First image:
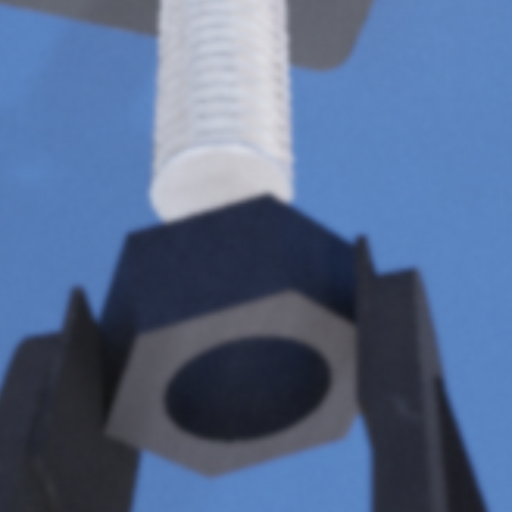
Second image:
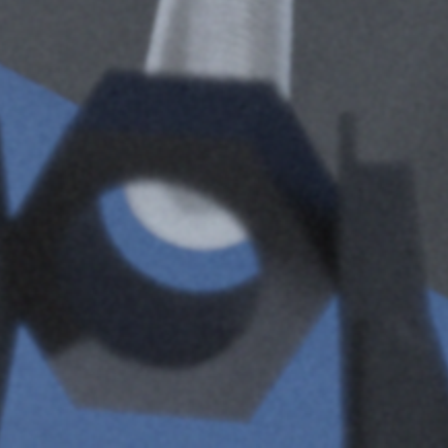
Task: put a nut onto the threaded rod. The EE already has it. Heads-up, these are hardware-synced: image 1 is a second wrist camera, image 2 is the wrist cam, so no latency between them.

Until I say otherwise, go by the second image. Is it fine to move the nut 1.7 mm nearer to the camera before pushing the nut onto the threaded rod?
Not yet. That move goes the wrong way. Swing the nut's rear end 8° to the right, pivoting on its leading end. Shift the nut 1.7 mm further from the camera. Then push it straight on.
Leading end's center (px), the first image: (229, 286)
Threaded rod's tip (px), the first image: (222, 197)
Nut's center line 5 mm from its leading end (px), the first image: (240, 346)
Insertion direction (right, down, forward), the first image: [-0.07, -0.66, 0.75]
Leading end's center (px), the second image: (193, 205)
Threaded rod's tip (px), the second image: (202, 180)
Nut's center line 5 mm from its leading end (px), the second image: (173, 246)
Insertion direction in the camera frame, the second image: [0.00, -0.30, 0.95]
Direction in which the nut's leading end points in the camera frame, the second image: [0.14, -0.27, 0.95]
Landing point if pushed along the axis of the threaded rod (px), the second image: (200, 153)
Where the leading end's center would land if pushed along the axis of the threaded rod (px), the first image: (229, 214)

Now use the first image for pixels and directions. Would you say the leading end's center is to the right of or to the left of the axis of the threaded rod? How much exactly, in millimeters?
0.5 mm right

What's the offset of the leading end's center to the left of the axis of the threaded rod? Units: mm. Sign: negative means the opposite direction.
-0.5
